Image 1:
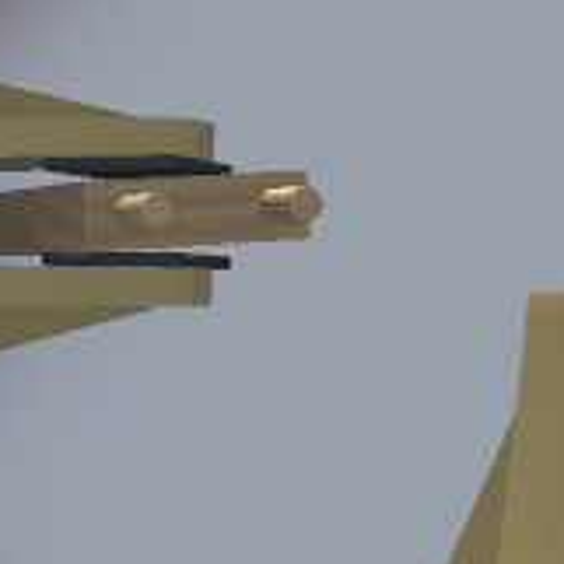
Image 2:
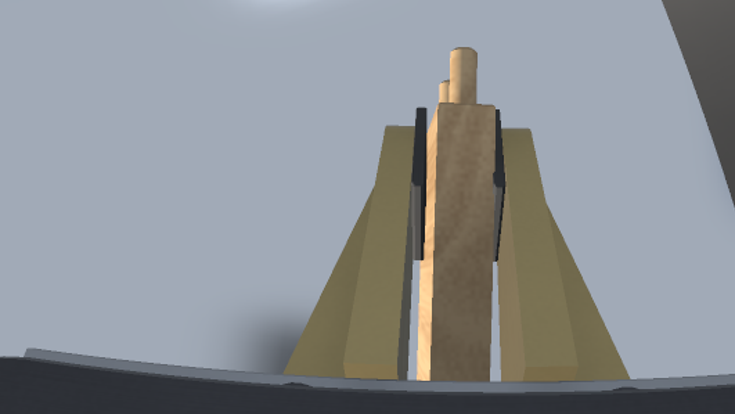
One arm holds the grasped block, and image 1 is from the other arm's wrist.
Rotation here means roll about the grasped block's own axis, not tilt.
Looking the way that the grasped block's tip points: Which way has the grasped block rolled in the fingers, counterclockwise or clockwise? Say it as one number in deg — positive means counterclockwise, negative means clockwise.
-5
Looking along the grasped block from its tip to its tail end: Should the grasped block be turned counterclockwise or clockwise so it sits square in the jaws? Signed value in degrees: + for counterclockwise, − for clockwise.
-5
